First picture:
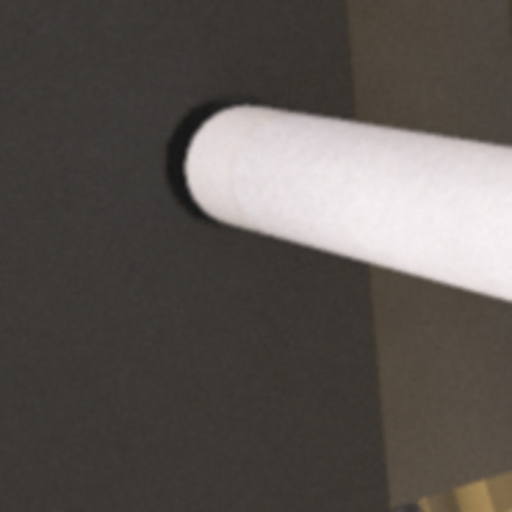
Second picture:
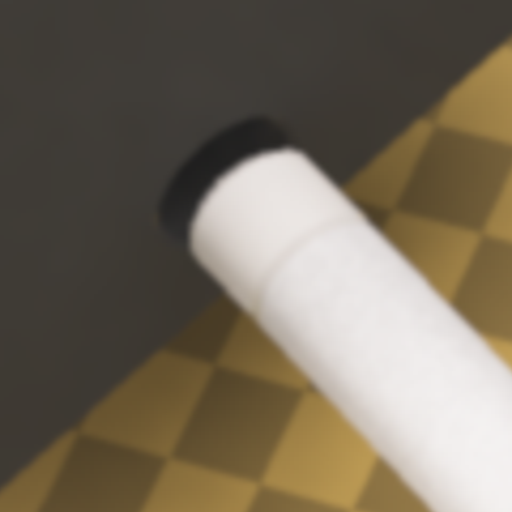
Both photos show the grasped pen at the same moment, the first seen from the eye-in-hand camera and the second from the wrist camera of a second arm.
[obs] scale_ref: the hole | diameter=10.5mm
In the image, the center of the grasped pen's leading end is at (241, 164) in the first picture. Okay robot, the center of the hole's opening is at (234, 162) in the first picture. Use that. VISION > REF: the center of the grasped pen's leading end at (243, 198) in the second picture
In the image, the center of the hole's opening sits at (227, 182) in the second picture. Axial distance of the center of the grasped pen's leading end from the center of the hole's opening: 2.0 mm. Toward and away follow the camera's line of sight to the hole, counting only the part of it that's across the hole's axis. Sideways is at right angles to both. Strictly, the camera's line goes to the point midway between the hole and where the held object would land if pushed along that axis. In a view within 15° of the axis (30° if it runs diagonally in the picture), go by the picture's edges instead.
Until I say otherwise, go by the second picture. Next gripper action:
It's lined up and straight, so push it straight in.
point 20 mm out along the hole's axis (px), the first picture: (353, 183)
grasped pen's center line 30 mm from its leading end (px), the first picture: (447, 209)
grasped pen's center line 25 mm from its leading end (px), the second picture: (466, 433)
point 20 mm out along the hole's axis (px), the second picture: (406, 359)
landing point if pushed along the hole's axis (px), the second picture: (225, 181)
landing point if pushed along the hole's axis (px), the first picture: (230, 162)

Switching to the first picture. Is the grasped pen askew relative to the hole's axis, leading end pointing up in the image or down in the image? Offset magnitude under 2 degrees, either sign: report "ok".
ok

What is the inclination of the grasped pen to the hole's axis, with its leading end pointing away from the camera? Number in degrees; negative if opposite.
-2
